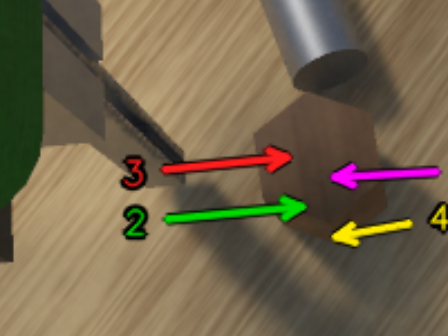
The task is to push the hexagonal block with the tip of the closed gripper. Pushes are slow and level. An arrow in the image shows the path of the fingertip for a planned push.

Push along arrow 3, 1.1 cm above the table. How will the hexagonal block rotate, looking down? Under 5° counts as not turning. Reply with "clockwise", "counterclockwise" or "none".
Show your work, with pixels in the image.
The push goes from (164, 169) to (287, 157).
In the image, it goes mostly right.
The center of mass is at (324, 172). Projected to the push's height, it's at (326, 177).
The push's line passes above the center of mass.
Pushing right, above the center of mass, turns it clockwise.
Answer: clockwise
